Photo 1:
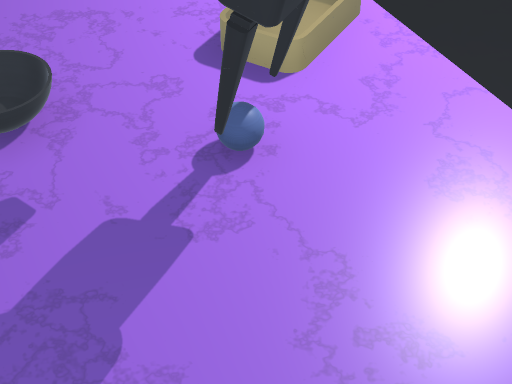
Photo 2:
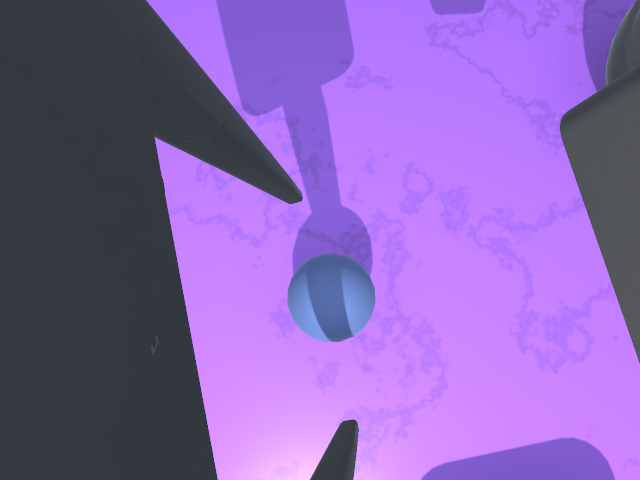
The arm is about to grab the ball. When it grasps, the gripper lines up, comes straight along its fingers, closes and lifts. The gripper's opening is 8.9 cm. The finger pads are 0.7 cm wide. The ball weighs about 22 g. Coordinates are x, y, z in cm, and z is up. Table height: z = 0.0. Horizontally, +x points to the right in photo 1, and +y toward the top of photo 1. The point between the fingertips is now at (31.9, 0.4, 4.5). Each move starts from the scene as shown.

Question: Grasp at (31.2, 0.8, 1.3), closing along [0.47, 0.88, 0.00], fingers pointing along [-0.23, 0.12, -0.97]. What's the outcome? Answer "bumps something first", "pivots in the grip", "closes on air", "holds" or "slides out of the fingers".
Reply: holds

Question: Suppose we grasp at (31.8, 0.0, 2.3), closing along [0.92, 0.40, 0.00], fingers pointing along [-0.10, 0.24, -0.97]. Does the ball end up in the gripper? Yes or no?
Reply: Yes

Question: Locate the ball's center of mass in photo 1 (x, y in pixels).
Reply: (240, 126)

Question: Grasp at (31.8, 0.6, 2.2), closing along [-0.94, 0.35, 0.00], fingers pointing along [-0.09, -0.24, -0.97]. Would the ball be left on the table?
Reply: No.

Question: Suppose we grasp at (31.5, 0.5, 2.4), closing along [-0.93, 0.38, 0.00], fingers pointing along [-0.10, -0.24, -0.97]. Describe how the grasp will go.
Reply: It's held firmly, and lifts cleanly.
